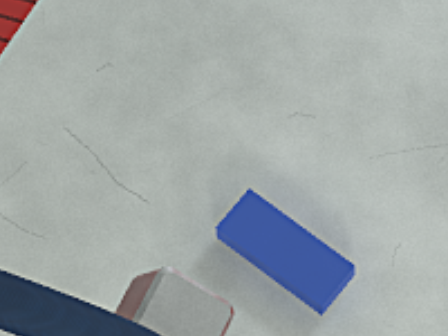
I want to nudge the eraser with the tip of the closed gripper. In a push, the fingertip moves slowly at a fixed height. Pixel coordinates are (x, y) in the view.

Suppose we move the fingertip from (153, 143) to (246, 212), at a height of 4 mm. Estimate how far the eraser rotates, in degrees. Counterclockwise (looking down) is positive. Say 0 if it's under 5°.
0
